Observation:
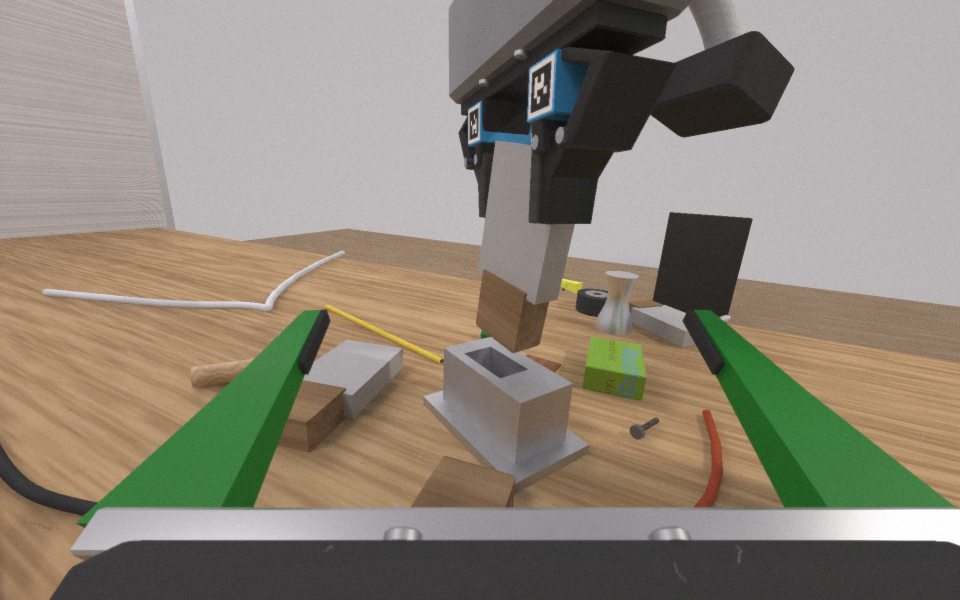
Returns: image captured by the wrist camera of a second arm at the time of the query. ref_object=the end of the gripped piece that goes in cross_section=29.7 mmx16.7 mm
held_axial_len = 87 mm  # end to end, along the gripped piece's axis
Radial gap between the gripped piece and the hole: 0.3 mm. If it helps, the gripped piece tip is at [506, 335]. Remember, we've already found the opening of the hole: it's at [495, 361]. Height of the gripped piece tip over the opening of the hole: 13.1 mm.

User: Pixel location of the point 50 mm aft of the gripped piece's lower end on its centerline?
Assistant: [524, 237]
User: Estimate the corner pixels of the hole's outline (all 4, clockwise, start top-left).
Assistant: [463, 353], [490, 346], [528, 369], [500, 378]
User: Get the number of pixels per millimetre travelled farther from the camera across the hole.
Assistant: 0.9
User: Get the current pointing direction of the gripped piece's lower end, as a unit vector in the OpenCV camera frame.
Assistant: [-0.13, 0.90, 0.41]
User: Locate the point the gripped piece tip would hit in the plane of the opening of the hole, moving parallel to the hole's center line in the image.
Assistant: [504, 359]
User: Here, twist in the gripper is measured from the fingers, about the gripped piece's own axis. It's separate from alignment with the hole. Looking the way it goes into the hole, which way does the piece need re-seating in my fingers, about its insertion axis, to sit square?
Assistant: Clockwise
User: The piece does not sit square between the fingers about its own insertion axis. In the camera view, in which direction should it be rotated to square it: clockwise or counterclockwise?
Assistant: Clockwise
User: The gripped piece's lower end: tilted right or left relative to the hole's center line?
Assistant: left
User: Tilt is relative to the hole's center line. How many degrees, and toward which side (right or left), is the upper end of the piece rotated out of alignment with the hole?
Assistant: 5° to the right
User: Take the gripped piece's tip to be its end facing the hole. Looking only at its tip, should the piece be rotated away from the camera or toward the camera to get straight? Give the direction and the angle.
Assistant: Toward the camera, 6°
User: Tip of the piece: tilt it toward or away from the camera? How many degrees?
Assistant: Toward, 6°
